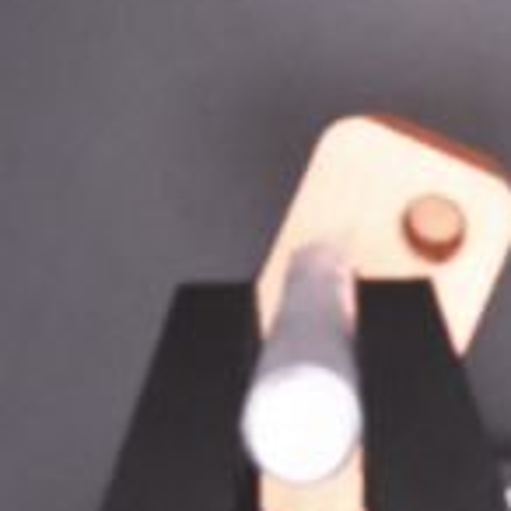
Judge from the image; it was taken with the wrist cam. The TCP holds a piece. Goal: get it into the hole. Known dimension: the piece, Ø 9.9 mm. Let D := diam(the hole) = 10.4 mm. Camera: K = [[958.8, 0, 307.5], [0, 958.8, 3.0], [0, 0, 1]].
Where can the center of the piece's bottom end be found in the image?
(317, 258)
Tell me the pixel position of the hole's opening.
(432, 229)
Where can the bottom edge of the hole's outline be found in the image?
(432, 259)
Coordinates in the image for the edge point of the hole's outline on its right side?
(463, 230)
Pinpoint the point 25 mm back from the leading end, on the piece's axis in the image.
(314, 287)
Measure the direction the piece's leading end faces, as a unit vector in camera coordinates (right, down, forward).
[0.03, 0.09, 1.00]
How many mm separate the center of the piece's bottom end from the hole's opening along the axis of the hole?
Hard to tell when looking along the axis: about 0 to 8 mm. A side view would settle it.
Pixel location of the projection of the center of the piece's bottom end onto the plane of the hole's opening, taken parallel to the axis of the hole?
(320, 255)
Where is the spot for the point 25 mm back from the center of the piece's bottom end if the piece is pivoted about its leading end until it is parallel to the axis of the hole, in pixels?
(289, 288)
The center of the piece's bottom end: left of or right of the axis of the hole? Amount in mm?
Left, 19.5 mm
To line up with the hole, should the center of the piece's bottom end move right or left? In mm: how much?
Right, 19.5 mm
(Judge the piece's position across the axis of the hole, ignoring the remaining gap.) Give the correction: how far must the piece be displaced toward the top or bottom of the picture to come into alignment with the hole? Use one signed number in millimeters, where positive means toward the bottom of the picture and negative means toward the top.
-5.0 mm
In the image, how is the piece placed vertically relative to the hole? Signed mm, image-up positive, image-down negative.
-5.0 mm
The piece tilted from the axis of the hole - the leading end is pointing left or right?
Left
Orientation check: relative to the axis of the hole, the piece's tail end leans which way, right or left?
Right
